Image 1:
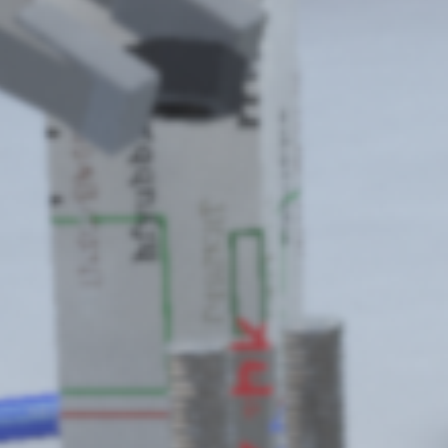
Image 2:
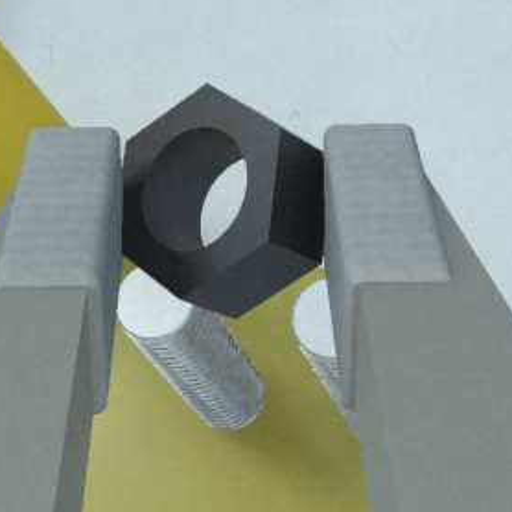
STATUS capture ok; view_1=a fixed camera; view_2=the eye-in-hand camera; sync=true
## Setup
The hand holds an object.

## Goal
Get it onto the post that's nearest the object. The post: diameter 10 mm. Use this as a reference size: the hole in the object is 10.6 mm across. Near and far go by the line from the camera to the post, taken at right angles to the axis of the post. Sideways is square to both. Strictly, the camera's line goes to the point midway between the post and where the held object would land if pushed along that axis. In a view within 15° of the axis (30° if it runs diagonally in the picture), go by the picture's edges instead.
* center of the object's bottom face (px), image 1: (178, 110)
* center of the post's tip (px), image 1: (198, 342)
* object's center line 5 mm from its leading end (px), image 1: (182, 76)
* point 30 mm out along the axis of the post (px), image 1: (191, 138)
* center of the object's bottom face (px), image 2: (250, 214)
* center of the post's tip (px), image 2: (334, 316)
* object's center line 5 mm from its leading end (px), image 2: (217, 199)
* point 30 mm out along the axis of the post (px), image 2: (272, 197)
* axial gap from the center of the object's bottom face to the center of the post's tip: 34.0 mm
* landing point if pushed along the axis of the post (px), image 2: (325, 347)
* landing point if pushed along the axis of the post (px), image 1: (186, 339)
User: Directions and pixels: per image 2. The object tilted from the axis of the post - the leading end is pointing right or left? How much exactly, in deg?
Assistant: right, 21.0 degrees
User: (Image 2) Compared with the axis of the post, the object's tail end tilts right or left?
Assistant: left
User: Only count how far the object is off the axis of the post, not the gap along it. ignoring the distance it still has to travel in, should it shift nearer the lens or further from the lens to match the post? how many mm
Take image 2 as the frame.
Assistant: further from the lens, 2.6 mm
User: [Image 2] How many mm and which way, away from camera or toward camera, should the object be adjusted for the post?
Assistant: 2.6 mm away from the camera.
